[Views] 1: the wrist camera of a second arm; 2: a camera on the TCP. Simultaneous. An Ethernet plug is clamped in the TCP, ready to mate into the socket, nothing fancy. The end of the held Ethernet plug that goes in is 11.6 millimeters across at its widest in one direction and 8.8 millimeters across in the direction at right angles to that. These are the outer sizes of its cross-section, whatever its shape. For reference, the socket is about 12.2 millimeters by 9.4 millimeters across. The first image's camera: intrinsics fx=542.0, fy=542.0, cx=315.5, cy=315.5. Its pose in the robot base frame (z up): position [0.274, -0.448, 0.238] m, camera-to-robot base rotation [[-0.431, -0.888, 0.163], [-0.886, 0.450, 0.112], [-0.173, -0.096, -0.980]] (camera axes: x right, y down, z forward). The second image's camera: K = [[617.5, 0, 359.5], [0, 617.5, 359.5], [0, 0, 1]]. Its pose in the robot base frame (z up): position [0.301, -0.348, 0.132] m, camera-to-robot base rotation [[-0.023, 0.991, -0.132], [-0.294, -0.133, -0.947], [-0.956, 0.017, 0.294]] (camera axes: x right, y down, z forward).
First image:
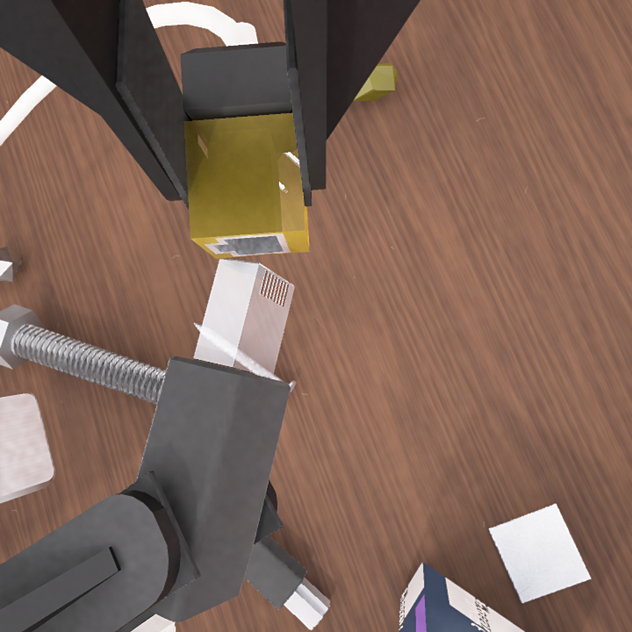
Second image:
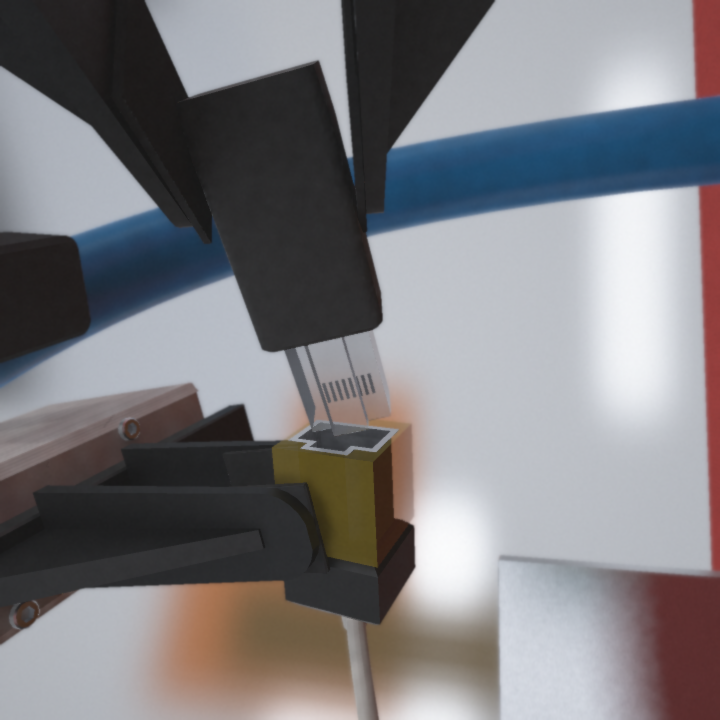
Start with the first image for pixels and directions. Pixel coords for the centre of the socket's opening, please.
[255, 245]

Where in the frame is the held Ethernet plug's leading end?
[259, 272]

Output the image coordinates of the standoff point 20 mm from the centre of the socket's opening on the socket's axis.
[264, 382]

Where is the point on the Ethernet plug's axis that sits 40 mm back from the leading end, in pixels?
[189, 545]

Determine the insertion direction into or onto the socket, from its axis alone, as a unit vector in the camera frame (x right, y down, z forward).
[-0.07, -1.00, 0.06]

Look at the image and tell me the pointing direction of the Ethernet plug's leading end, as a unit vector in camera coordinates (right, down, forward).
[0.23, -0.96, 0.14]

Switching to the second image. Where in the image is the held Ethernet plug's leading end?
[352, 412]

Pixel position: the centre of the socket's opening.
[344, 435]

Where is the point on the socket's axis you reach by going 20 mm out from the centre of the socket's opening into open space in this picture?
[337, 302]

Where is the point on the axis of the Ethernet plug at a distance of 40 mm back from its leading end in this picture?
[267, 135]

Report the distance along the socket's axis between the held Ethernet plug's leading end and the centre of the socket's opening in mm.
3.7 mm

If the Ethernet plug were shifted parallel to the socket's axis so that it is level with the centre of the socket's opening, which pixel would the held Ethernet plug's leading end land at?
[353, 435]

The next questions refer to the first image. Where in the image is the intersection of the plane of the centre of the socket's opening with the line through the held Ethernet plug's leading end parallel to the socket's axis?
[257, 247]

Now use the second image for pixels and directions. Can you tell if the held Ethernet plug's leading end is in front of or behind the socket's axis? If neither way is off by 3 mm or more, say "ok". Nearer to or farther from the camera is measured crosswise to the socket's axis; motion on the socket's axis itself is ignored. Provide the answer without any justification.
ok

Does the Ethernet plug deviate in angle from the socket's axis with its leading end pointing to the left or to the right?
Right

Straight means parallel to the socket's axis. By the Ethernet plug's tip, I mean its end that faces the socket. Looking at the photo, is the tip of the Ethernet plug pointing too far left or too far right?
It's pointing too far right.

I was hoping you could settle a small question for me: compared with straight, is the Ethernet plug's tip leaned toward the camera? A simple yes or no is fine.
No

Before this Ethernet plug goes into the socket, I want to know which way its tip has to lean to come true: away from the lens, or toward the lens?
Toward the lens

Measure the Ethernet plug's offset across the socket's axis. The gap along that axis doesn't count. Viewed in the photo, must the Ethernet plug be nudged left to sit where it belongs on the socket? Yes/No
Yes

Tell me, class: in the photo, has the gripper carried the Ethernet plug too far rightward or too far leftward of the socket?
It has carried it too far rightward.

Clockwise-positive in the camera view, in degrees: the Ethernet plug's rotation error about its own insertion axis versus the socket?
-22°

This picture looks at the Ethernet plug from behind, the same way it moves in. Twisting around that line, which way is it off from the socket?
Counterclockwise.

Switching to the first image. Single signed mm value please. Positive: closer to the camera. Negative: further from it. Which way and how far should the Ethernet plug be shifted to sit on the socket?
1.5

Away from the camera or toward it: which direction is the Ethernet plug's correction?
Toward the camera.
